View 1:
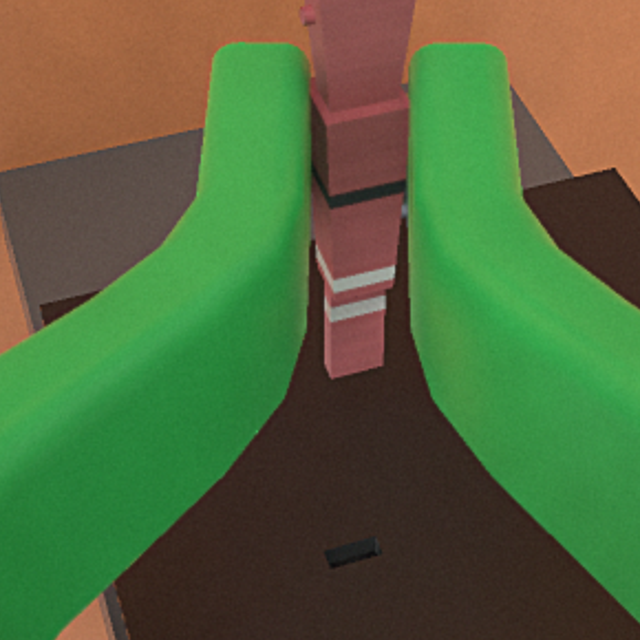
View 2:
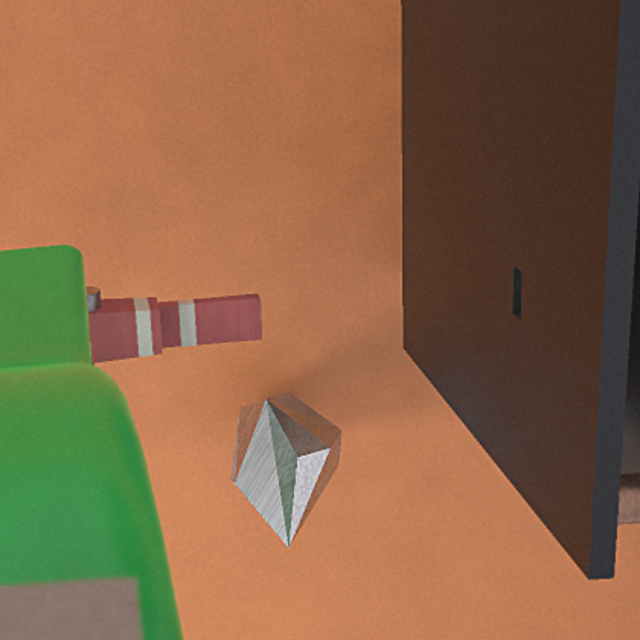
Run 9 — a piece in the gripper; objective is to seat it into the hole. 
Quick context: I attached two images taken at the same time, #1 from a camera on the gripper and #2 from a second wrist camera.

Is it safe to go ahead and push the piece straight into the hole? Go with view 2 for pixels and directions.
Yes. It's lined up and straight, so push it straight in.
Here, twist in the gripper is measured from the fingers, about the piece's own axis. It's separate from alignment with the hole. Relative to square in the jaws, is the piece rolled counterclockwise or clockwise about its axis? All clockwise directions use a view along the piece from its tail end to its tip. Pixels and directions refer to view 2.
Counterclockwise
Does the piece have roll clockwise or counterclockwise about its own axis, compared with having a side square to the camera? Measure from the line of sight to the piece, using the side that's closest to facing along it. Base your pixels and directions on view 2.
Clockwise
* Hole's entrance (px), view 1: (353, 552)
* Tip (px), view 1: (353, 365)
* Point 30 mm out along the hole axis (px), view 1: (353, 346)
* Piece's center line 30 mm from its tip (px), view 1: (357, 102)
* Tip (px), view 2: (260, 316)
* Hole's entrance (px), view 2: (517, 293)
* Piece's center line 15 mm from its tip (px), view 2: (124, 328)
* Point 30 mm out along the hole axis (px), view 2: (237, 319)
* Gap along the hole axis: 27.4 mm
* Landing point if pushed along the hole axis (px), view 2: (517, 292)
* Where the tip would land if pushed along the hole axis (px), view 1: (353, 552)
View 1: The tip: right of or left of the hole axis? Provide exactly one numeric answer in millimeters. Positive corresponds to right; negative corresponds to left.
0.0
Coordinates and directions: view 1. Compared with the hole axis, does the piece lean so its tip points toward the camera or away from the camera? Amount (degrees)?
Toward, 0.1°
